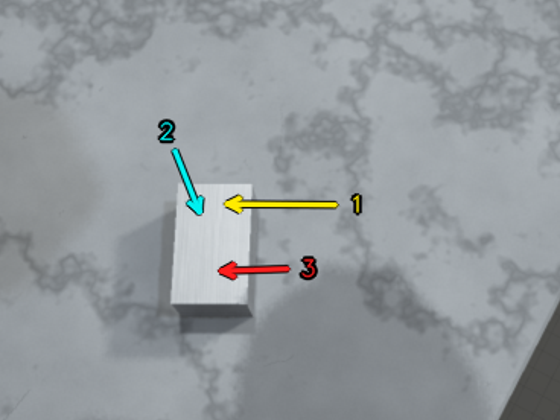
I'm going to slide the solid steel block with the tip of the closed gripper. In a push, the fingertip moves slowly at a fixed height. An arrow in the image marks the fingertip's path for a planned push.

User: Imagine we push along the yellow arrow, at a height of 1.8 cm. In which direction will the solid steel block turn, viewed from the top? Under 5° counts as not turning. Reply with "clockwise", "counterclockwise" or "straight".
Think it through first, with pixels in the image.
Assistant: The push goes from (335, 204) to (227, 204).
In the image, it goes mostly left.
The center of mass is at (216, 251). Projected to the push's height, it's at (214, 247).
The push's line passes above the center of mass.
Pushing left, above the center of mass, turns it counterclockwise.
Answer: counterclockwise
